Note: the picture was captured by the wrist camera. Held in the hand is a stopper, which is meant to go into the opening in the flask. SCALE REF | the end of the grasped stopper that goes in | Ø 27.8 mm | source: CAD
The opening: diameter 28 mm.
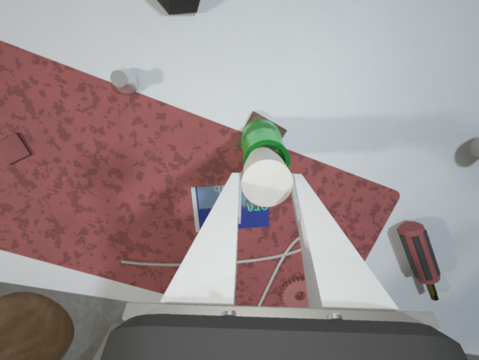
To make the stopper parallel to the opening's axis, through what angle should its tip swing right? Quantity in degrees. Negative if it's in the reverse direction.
0
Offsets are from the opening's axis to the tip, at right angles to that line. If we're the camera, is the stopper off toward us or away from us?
toward us
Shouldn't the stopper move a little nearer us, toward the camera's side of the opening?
No
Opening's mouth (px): [266, 163]
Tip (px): [262, 161]
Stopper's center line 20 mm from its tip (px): [264, 170]
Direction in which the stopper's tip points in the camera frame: [0.02, -0.37, 0.93]
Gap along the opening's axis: 0.6 mm
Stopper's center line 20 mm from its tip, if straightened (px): [264, 171]
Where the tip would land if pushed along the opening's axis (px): [262, 161]
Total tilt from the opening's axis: 0 degrees
